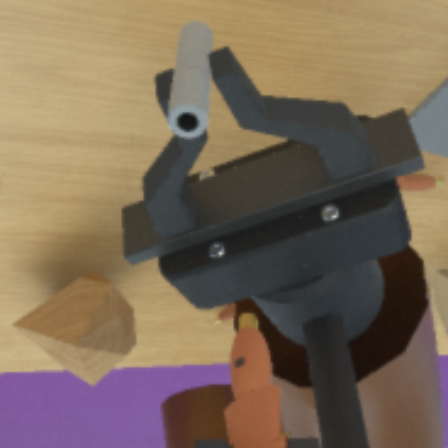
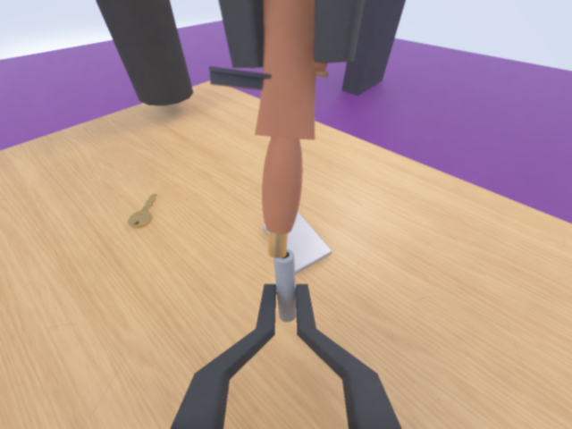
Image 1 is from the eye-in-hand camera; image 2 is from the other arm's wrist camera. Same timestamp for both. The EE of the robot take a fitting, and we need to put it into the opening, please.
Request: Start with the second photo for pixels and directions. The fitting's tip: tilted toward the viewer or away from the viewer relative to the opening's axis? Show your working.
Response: If it were straight, the fitting would be seen about 50° from end-on
It's seen about 63° from end-on
Its rear end leans 63 - 50 = 13° away from the viewer, so its tip points toward the viewer
Answer: toward

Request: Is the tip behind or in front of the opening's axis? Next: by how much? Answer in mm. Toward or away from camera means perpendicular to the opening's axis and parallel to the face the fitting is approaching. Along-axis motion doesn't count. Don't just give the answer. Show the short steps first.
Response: The second photo: tip at [276, 254], opening at [283, 254]
The first photo: tip at [247, 320], opening at [187, 122]
Let g be the gap along the axis, d the offset away from the second photo's camera, and s the offset to the right in the second photo
s ≈ -1.9 mm
In the second photo it looks 0.2 mm out along the axis: 0.76 g + 0.65 d + 0.01 s = 0.2
In the first photo it looks 38.7 mm out along the axis: 0.56 g - 0.68 d - 0.46 s = 38.7
Solving: g = 28.1 mm, d = -32.5 mm
Answer: 32.5 mm in front

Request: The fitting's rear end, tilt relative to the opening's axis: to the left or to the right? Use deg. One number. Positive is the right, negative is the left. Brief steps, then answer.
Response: Tip at [276, 254]
30 mm back along its center line: [288, 102]
If it were straight, that would be at [263, 100]
The difference has a component of 24.9 px to the right
At about 6.07 px/mm, that's 24.9 / 6.07 = 4.1 mm
Its rear end leans asin(4.1 / 30) = 8° that way, so its tip points to the left
Answer: 8

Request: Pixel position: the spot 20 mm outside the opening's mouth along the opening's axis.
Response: [280, 210]

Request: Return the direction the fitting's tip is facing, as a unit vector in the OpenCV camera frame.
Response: [-0.08, 0.95, 0.29]

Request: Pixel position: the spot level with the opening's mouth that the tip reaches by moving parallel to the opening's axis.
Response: [283, 332]

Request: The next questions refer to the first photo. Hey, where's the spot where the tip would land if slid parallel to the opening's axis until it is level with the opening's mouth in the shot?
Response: [247, 229]

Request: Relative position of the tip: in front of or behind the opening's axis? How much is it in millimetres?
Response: 29.4 mm behind

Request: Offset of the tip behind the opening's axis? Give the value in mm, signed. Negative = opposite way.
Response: 29.4
